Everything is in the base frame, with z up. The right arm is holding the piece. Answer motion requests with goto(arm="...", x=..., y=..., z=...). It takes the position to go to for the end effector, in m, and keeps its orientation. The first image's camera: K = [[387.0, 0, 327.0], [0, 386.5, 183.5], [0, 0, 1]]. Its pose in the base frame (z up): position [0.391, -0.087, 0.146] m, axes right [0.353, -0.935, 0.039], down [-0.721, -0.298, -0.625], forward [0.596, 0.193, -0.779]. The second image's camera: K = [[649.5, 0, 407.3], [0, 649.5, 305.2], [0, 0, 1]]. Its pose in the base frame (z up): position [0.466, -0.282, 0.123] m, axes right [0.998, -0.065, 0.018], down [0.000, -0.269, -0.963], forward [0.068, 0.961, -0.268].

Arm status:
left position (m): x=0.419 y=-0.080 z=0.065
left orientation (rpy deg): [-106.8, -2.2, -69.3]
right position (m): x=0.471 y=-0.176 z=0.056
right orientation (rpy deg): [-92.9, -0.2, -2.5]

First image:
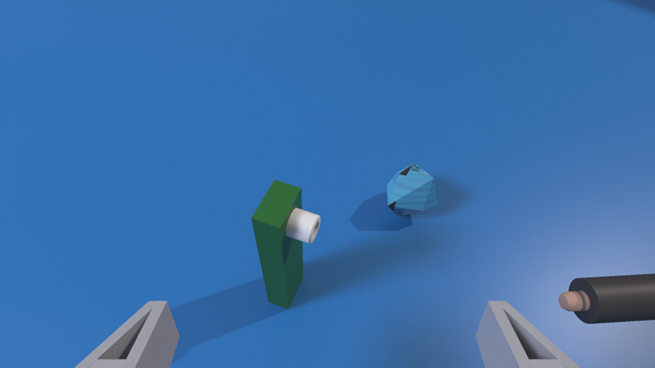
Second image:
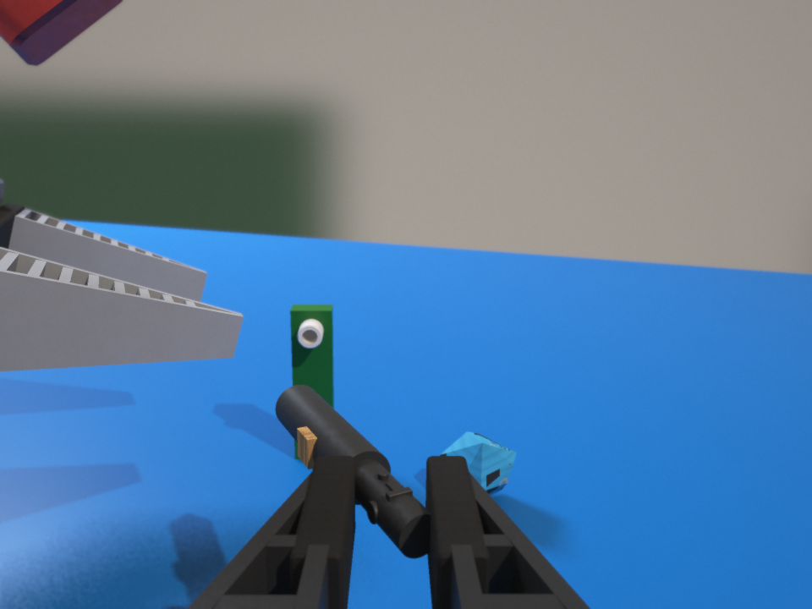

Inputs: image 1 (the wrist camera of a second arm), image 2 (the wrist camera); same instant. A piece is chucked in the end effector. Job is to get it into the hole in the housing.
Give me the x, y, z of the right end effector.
x=0.471 y=-0.176 z=0.056
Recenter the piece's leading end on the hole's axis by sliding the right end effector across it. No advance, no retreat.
goto(arm="right", x=0.470, y=-0.176, z=0.051)
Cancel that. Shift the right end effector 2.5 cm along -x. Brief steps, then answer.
Now at x=0.471 y=-0.176 z=0.056
Move by x=-0.025 y=0.000 z=0.000
x: 0.471 - 0.025 = 0.446
y: -0.176 + 0.000 = -0.176
z: 0.056 + 0.000 = 0.056
So: goto(arm="right", x=0.446, y=-0.176, z=0.056)
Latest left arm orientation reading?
[-106.8, -2.2, -69.3]
